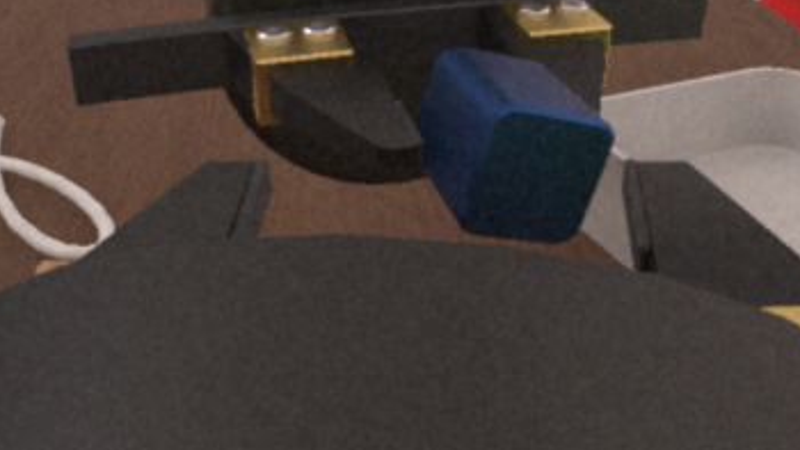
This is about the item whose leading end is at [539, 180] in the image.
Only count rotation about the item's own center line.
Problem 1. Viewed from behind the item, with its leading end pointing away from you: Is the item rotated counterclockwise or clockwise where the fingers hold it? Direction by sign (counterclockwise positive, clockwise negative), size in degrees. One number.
17
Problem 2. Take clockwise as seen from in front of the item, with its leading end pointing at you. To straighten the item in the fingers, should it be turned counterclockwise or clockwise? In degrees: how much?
17 degrees counterclockwise
